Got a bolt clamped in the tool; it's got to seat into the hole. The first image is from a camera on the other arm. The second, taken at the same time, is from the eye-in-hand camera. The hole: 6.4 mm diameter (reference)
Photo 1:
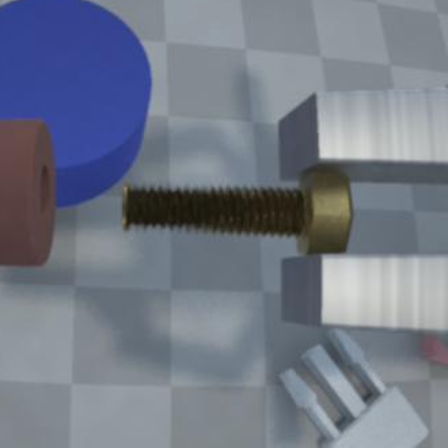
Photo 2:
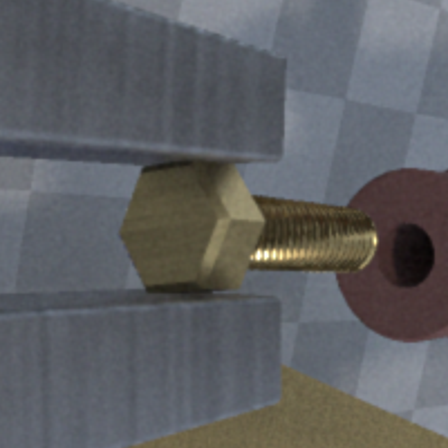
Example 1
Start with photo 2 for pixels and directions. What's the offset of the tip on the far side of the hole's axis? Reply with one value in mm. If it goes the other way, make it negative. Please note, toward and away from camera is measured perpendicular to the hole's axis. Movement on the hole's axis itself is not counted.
0.8

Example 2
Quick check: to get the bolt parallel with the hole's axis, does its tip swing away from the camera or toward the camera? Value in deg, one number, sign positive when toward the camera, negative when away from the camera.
0
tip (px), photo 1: (123, 206)
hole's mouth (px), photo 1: (45, 192)
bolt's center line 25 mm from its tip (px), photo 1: (339, 214)
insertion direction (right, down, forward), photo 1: [-0.99, 0.00, 0.12]
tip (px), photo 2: (350, 240)
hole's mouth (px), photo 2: (405, 255)
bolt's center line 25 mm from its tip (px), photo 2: (170, 226)
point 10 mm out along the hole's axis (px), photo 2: (352, 256)
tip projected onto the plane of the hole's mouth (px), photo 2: (398, 240)
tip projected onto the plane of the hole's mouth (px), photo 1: (46, 206)
